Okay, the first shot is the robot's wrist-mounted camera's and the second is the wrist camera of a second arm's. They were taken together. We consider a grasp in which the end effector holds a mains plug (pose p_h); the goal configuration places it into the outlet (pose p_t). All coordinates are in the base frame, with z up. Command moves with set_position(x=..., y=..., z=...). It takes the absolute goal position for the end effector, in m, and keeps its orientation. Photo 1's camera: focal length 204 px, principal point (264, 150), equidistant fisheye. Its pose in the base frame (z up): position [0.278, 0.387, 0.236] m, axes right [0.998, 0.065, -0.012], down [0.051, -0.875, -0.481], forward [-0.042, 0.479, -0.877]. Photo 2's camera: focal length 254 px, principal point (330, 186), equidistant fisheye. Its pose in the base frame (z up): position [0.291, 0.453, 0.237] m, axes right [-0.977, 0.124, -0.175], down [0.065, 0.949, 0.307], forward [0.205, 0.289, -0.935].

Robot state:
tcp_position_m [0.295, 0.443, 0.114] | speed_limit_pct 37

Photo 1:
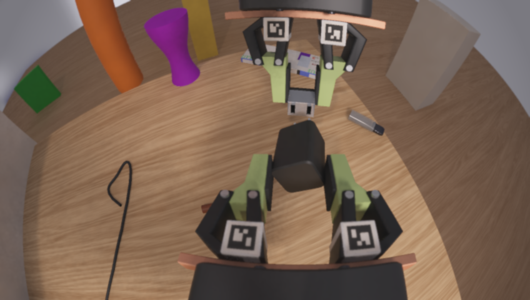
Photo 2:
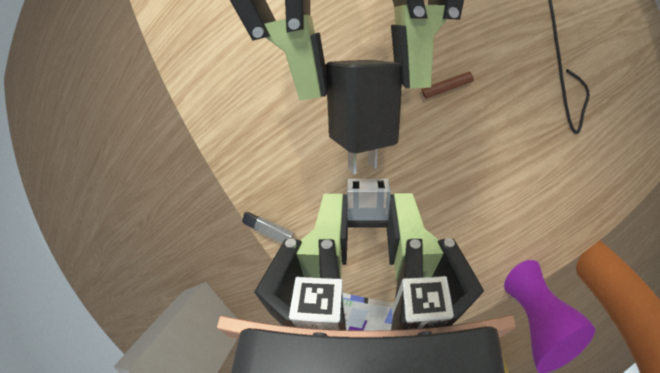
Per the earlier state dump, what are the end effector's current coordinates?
[0.295, 0.443, 0.114]

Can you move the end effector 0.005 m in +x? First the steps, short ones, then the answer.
Now at [0.295, 0.443, 0.114]
Move by [0.005, 0.000, 0.000]
x: 0.295 + 0.005 = 0.300
y: 0.443 + 0.000 = 0.443
z: 0.114 + 0.000 = 0.114
Answer: set_position(x=0.300, y=0.443, z=0.114)

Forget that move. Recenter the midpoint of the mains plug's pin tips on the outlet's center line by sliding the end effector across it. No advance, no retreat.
set_position(x=0.292, y=0.446, z=0.124)
